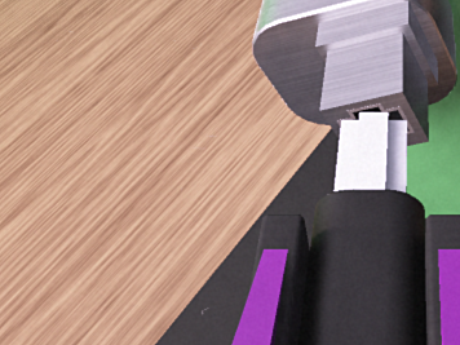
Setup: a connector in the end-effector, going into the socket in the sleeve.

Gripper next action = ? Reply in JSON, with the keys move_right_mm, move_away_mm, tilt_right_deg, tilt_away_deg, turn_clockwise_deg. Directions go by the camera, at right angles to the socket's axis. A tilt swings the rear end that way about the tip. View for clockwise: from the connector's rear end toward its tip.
{"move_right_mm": 0.1, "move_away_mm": 12.4, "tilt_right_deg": 0, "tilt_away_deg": -1, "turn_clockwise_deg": -19}
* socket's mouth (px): [375, 126]
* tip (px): [374, 130]
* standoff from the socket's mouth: 10.1 mm
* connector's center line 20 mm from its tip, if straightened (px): [369, 237]
